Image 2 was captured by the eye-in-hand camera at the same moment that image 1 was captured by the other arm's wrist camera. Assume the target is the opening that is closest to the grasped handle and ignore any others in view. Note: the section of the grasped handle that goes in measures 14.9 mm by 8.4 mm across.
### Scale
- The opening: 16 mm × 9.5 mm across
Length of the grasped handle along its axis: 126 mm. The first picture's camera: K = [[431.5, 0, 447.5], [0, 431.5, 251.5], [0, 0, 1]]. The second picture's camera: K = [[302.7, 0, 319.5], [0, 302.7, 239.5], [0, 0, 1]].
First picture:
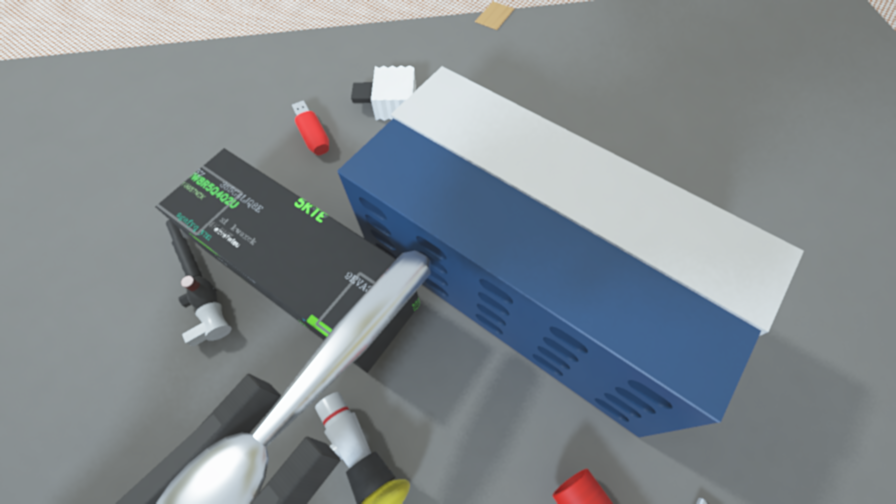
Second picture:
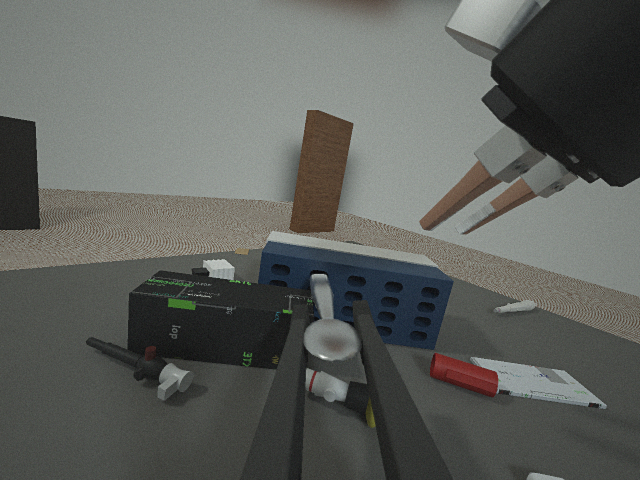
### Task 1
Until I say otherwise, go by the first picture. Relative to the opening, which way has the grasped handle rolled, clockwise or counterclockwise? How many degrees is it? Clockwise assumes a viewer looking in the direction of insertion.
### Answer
counterclockwise, 9°
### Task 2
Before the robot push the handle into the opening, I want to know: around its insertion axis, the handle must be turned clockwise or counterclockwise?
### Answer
Clockwise
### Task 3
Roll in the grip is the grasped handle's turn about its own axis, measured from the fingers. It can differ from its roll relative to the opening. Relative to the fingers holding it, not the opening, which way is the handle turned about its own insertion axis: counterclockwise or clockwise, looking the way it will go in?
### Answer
Clockwise
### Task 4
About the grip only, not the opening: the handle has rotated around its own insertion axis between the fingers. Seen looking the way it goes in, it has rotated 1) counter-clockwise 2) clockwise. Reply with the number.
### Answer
2
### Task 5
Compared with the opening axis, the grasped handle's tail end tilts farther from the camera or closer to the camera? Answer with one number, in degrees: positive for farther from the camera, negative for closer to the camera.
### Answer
-6
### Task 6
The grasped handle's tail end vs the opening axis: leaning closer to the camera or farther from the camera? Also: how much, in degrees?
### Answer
closer, 6°
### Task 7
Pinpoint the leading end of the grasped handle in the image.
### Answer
(421, 257)
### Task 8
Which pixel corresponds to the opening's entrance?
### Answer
(431, 248)
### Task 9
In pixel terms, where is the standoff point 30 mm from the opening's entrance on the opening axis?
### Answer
(383, 303)
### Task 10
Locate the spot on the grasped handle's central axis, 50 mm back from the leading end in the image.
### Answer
(336, 353)
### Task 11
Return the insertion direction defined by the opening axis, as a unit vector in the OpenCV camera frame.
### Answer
[0.60, -0.72, 0.35]
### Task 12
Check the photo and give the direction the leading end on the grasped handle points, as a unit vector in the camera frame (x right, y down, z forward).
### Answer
[0.58, -0.68, 0.44]
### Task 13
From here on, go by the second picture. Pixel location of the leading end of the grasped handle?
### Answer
(318, 277)
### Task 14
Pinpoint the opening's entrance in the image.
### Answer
(318, 275)
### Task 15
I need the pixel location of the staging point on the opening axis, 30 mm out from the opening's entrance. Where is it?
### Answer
(319, 289)
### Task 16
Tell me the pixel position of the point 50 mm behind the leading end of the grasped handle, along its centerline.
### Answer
(323, 298)
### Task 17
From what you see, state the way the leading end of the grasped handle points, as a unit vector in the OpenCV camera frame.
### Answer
[-0.06, -0.14, 0.99]
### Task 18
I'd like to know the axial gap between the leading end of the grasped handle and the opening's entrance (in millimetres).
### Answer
5.6 mm
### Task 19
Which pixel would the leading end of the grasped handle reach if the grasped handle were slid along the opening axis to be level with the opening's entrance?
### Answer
(318, 275)
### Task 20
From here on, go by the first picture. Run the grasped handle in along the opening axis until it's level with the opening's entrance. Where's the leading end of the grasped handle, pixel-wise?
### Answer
(430, 247)
